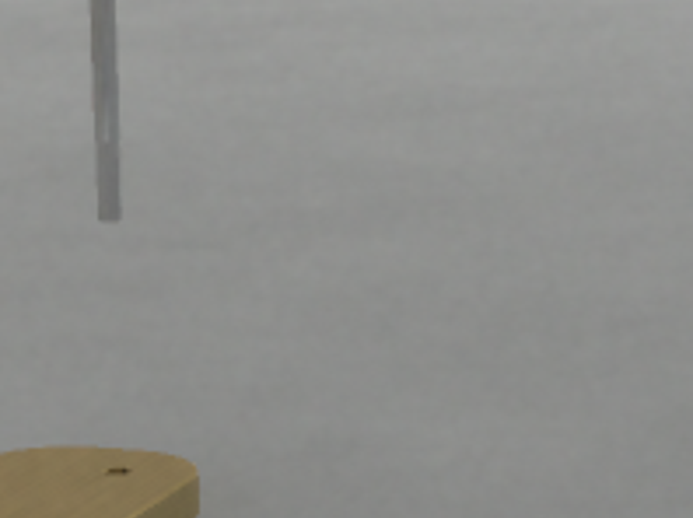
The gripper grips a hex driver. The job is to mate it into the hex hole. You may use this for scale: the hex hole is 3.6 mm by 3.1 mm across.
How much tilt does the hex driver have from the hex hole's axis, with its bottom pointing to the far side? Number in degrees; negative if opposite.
-1
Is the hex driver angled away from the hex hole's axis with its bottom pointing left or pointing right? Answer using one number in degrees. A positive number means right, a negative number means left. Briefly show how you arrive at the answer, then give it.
Bottom at [110, 221]
20 mm back along its center line: [104, 59]
If it were straight, that would be at [103, 59]
The difference has a component of 1.2 px right
At about 8.23 px/mm, that's 1.2 / 8.23 = 0.1 mm
Its tail end leans asin(0.1 / 20) = 0° that way
So: 0
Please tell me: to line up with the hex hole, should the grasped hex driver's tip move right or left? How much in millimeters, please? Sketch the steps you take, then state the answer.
Bottom at [110, 221], hex hole at [117, 471]
Gap along the axis ≈ 31.4 mm
Pushed straight in, it lands at [121, 469]
Its miss has a component of 4.0 px right
Scale that way ≈ 8.09 px/mm
Offset = 4.0 / 8.09 = 0.5 mm
So: left, 0.5 mm
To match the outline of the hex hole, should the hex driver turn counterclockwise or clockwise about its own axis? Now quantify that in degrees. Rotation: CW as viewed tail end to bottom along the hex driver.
Hard to tell from this view: probably between 63 degrees clockwise and 0 degrees. I'd look again from closer, or from another side.
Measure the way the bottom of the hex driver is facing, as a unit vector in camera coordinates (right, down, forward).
[0.05, 0.99, 0.14]
